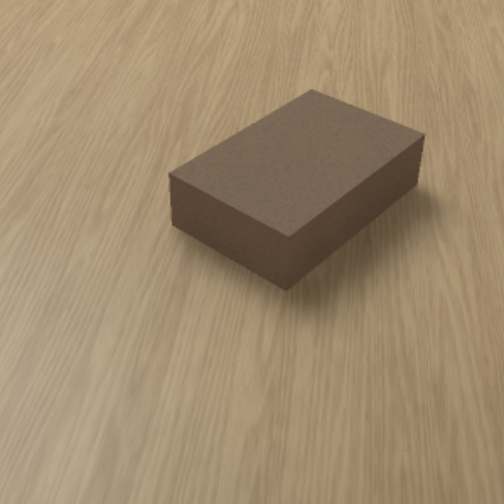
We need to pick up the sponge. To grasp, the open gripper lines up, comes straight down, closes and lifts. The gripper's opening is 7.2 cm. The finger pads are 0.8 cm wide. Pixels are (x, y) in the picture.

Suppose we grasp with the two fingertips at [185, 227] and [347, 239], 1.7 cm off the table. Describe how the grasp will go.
It slips out as the fingers close.
